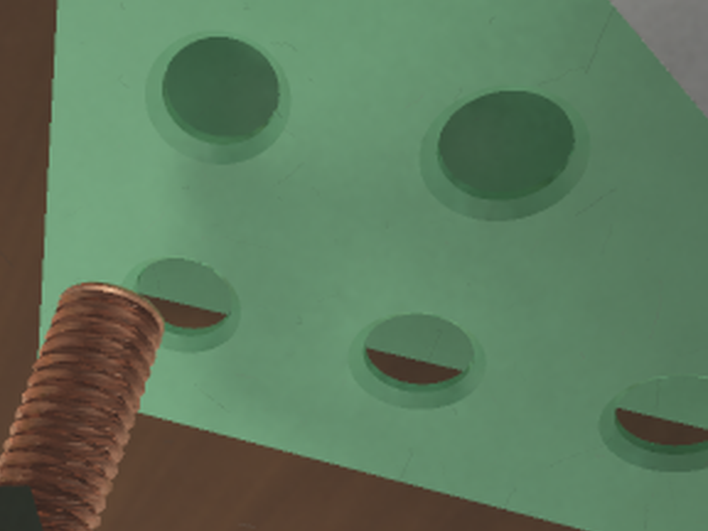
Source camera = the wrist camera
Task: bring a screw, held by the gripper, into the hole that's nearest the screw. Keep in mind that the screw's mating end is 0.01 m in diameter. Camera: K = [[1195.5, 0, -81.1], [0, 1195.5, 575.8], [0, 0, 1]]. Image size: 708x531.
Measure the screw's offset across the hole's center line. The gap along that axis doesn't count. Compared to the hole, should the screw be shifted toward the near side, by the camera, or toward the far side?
Toward the near side, 5.4 mm.
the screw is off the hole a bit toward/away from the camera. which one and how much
away, 5.4 mm
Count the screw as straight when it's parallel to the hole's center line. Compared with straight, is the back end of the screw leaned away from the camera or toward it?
Away from the camera
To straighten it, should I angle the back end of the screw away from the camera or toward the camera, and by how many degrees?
Toward the camera, 16 degrees
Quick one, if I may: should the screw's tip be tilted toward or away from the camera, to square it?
Away
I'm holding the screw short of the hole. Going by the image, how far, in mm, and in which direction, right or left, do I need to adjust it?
0.7 mm, right
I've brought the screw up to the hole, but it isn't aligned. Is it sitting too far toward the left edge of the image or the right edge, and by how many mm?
The left edge, 0.7 mm
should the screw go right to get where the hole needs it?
yes
